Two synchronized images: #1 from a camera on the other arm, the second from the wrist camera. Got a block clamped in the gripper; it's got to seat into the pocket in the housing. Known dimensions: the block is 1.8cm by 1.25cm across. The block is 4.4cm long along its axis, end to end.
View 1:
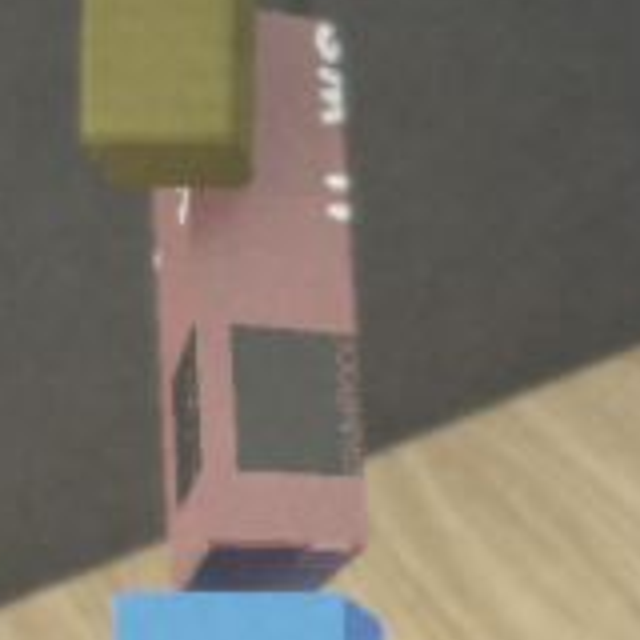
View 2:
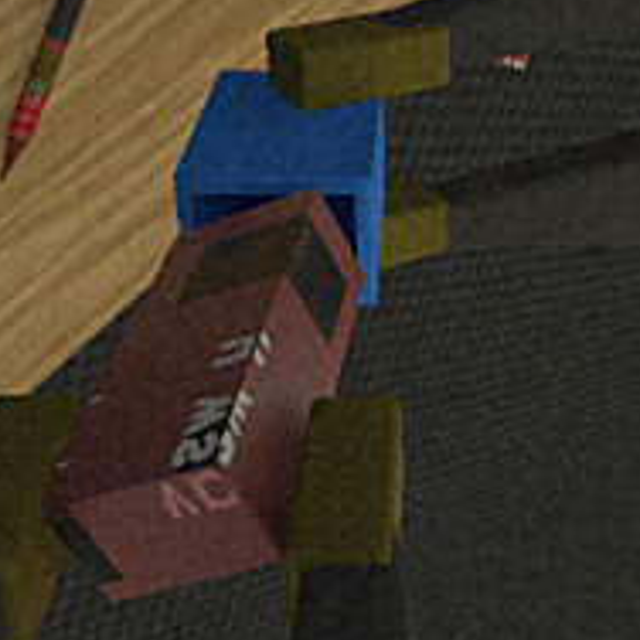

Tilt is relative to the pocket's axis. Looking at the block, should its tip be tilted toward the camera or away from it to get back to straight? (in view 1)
away
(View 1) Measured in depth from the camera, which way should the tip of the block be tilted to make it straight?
Away from the camera
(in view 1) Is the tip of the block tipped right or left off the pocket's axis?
Right
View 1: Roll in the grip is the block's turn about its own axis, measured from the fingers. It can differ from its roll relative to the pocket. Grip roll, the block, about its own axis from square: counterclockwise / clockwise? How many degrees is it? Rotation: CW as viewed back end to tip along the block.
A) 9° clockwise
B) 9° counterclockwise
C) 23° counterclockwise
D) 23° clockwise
C
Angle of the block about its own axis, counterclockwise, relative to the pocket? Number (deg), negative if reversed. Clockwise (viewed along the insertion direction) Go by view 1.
24
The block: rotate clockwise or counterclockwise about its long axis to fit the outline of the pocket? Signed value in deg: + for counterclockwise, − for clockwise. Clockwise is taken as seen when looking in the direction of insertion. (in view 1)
-24
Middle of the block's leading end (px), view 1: (265, 575)
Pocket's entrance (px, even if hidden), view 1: (262, 606)
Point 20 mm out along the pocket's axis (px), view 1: (263, 362)
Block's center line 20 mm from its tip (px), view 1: (252, 341)
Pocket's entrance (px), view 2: (277, 244)
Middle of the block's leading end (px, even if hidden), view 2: (272, 253)
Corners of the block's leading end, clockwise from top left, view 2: (183, 234), (315, 189), (361, 272), (233, 312)
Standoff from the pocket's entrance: 2.6 mm
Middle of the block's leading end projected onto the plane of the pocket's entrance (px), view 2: (275, 242)
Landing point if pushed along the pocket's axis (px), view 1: (265, 606)
